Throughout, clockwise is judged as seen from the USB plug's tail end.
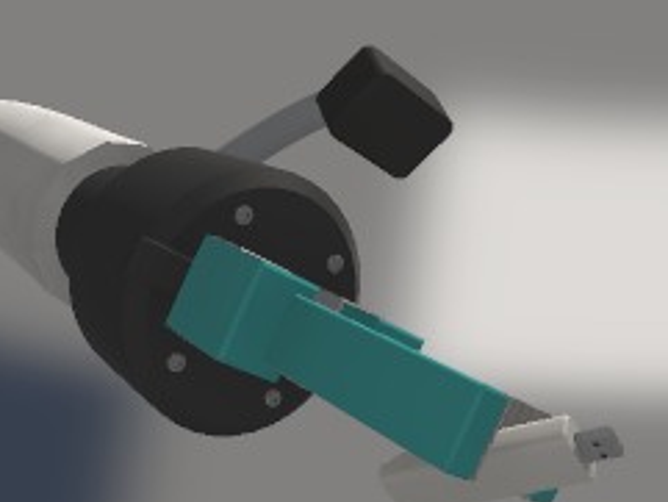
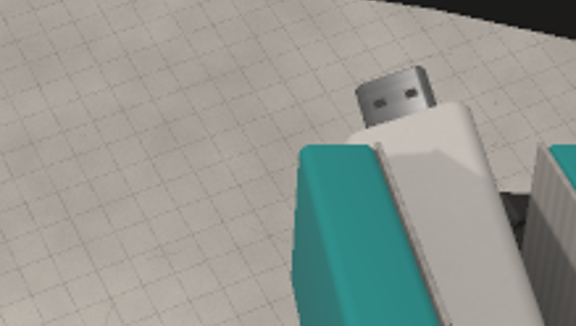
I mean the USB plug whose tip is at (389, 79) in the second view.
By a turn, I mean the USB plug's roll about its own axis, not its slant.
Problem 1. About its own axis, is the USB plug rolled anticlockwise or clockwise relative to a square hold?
anticlockwise
